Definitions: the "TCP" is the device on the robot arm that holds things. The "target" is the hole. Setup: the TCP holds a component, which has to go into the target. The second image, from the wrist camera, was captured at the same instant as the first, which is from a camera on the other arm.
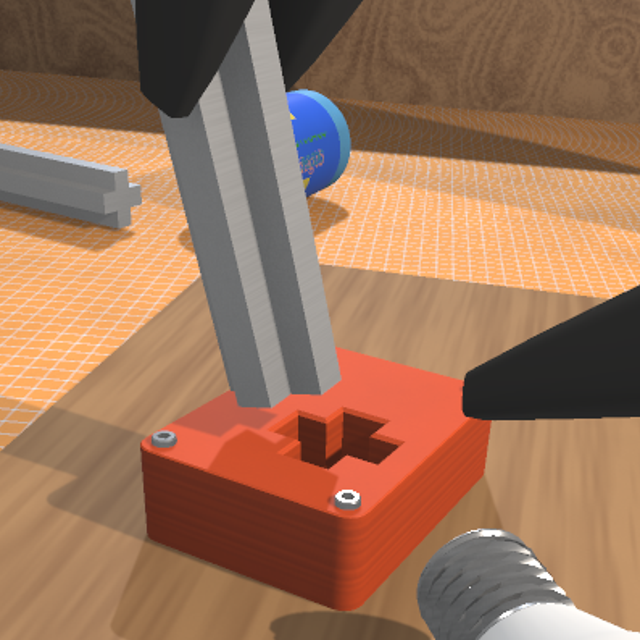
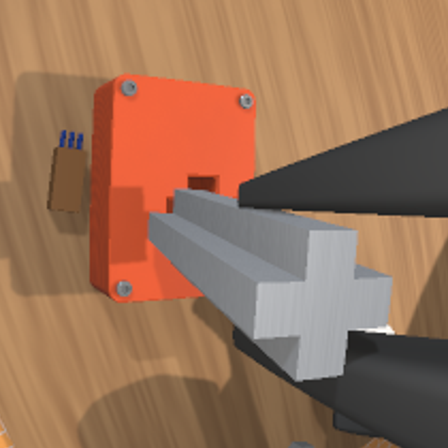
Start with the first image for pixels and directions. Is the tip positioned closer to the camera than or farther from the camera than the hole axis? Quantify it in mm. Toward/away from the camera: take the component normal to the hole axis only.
3.8 mm farther
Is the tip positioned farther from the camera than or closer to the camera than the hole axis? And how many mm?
3.8 mm farther
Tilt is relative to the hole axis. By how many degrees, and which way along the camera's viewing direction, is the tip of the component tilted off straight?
4° toward the camera
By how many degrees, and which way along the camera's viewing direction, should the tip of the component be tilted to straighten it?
4° away from the camera
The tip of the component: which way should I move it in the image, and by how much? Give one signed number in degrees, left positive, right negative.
13°
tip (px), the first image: (285, 385)
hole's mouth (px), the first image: (335, 436)
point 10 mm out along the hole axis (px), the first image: (337, 399)
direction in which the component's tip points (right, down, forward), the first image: [0.16, 0.87, 0.47]
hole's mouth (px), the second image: (202, 215)
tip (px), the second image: (185, 226)
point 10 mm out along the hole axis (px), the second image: (215, 217)
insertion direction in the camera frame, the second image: [-0.47, -0.01, 0.88]
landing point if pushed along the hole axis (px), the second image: (172, 224)
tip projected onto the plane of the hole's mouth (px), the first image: (284, 427)
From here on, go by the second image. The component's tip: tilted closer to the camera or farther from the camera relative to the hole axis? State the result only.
farther
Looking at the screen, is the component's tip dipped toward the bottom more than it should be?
No
